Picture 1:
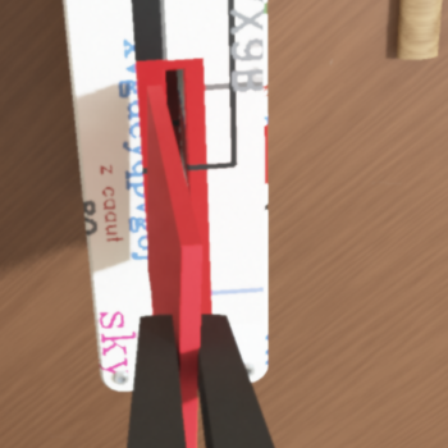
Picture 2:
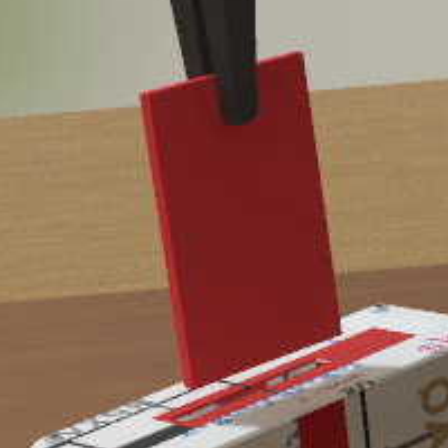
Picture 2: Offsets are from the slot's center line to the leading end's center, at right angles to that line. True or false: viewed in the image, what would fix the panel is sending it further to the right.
False
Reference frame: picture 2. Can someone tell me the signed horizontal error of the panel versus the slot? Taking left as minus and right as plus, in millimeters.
+3.9 mm
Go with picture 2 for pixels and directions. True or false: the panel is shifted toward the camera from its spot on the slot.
True
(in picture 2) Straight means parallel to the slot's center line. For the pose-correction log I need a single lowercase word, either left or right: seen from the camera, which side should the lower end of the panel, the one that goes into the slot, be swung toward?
left
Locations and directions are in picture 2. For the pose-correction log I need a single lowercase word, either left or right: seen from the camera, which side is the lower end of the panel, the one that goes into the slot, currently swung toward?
right
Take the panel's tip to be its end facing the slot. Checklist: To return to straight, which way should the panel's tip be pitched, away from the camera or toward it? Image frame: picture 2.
The tip should be pitched 2° away from the camera.
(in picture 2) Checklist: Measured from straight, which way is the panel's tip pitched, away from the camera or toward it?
The tip is pitched 2° toward the camera.
